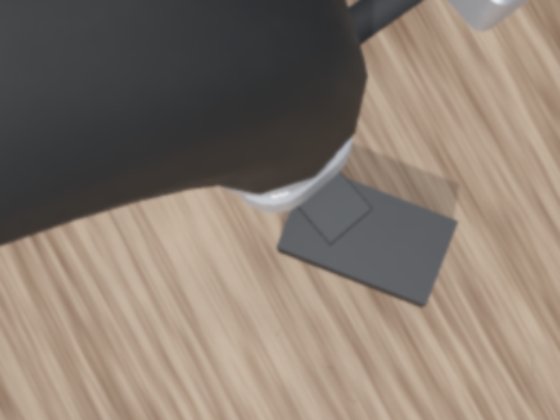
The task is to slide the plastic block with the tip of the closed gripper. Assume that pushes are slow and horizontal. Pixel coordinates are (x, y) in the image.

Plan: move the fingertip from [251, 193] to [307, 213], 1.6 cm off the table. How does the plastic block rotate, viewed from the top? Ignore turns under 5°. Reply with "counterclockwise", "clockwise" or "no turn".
no turn
